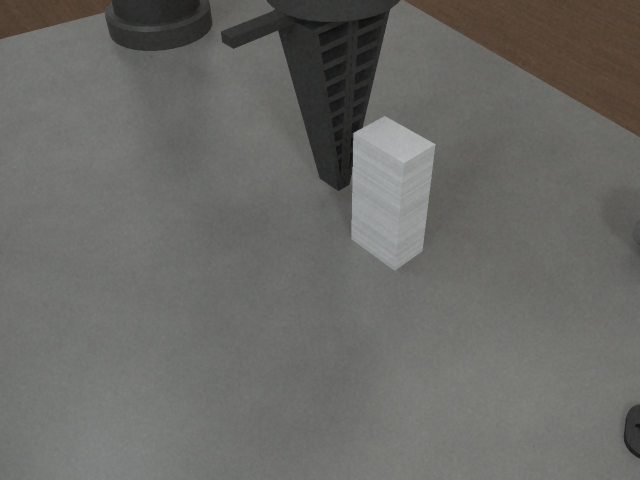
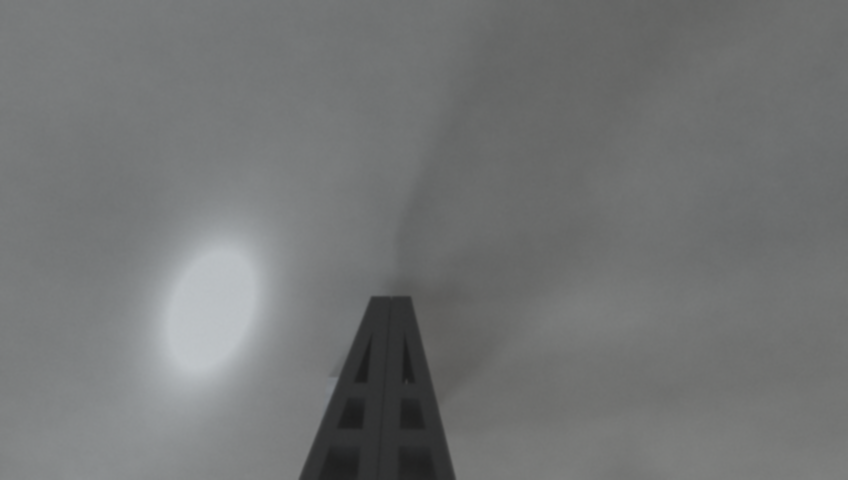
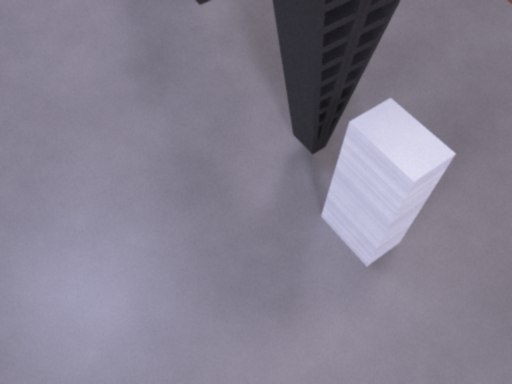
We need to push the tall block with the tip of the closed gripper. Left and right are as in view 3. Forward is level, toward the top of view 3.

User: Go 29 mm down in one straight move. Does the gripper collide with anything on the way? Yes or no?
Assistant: Yes
